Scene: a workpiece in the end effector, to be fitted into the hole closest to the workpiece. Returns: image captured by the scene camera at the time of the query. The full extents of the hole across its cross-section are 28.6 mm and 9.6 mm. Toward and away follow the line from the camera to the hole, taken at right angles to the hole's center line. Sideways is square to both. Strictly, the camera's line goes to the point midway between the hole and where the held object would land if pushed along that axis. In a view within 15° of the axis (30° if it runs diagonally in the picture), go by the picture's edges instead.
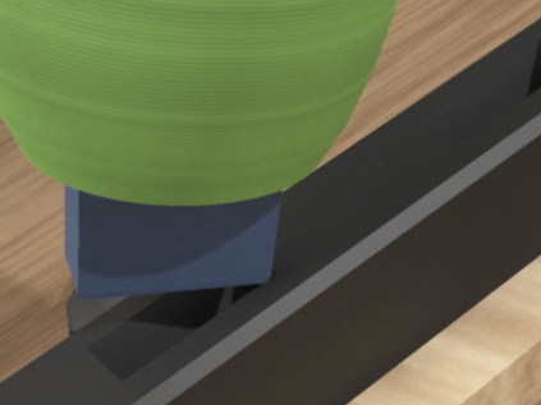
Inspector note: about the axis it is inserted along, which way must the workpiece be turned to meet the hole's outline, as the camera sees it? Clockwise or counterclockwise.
counterclockwise
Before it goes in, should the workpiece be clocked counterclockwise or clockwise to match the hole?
counterclockwise
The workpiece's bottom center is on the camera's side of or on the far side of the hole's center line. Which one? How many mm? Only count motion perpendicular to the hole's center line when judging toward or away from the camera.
1.9 mm to the far side
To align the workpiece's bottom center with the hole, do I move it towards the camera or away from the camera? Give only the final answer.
Towards
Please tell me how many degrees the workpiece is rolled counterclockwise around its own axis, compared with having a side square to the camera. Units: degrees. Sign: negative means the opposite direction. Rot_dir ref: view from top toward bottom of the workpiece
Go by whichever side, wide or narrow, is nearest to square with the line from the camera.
17
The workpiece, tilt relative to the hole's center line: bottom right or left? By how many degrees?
21 degrees left
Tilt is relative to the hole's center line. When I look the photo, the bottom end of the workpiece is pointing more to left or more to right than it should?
left
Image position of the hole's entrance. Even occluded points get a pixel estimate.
(183,309)
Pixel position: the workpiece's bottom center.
(169,273)
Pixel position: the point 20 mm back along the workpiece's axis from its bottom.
(176,162)
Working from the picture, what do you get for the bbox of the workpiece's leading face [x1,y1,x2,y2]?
[70, 248, 265, 300]
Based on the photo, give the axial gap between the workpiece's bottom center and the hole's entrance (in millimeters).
6.1
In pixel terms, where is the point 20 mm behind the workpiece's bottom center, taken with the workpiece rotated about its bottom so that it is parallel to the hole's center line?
(123,172)
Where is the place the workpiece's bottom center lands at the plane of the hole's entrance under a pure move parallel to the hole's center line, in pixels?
(181,300)
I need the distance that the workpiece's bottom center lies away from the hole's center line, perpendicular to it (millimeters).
2.0
